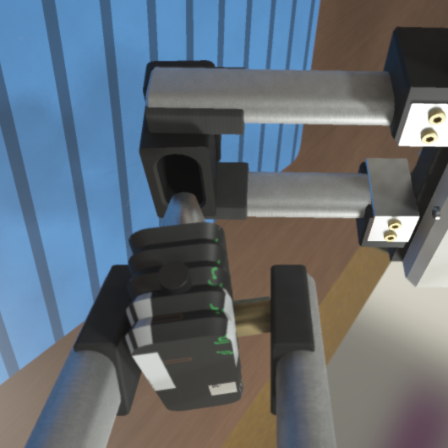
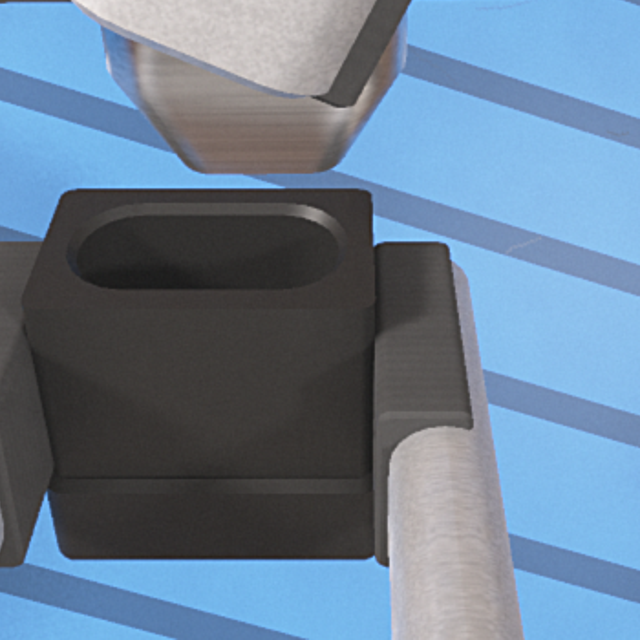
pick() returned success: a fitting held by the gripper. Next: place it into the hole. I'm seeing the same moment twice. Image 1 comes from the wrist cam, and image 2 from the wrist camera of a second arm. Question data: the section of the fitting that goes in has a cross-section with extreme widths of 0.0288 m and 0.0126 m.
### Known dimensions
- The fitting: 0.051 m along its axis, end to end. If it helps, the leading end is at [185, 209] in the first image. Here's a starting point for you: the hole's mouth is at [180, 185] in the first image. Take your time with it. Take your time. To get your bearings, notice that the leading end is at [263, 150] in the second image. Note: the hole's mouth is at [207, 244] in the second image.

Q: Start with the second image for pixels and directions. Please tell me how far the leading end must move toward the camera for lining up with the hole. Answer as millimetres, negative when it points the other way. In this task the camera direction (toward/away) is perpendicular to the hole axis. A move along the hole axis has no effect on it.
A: -4

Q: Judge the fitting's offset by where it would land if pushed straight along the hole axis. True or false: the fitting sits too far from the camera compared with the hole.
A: False

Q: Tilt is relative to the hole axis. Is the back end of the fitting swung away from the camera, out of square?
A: No

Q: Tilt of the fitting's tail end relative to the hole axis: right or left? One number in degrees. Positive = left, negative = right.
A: 1

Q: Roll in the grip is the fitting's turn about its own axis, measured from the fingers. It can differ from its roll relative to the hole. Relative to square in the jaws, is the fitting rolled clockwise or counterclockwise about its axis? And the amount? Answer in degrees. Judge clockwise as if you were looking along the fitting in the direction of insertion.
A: 0°

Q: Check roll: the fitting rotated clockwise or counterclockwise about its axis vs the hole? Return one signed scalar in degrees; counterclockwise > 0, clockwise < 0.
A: 1

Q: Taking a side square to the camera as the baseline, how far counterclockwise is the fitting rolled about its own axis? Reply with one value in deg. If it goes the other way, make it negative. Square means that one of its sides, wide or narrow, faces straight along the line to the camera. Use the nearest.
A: -5
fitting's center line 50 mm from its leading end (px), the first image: [194, 375]
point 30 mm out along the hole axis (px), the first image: [175, 265]
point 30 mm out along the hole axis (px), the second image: [187, 4]
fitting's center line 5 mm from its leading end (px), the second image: [261, 111]
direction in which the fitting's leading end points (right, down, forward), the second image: [0.00, 0.81, 0.59]
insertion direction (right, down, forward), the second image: [0.00, 0.86, 0.51]
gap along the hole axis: 15 mm
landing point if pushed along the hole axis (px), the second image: [269, 262]
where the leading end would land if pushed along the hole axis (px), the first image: [188, 171]
